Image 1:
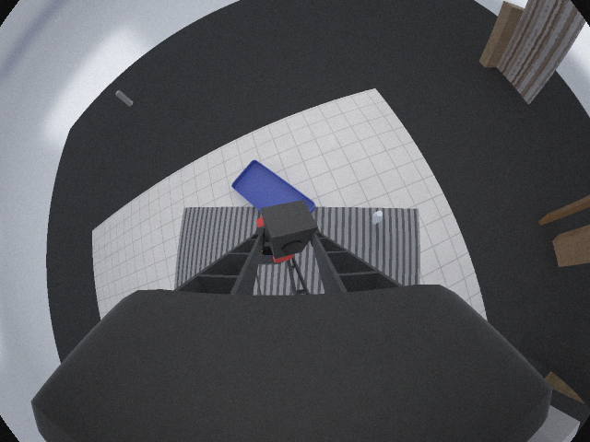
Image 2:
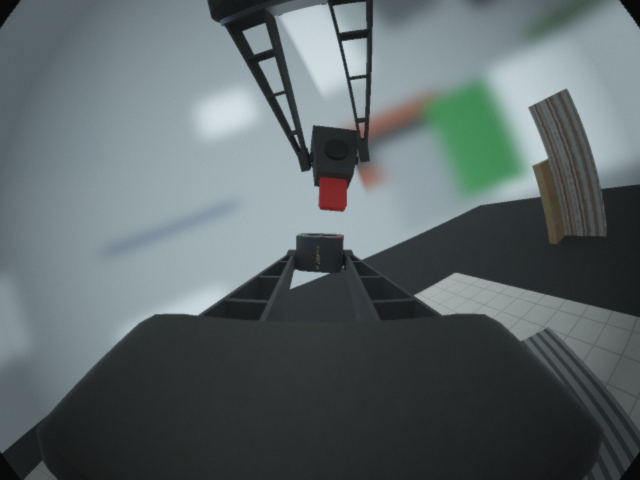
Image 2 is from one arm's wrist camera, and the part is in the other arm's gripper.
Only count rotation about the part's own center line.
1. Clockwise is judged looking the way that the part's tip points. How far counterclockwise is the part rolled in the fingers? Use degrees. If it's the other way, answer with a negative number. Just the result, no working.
19
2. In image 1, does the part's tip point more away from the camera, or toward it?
away
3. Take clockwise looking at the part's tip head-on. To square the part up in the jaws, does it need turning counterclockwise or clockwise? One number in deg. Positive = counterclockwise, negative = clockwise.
19
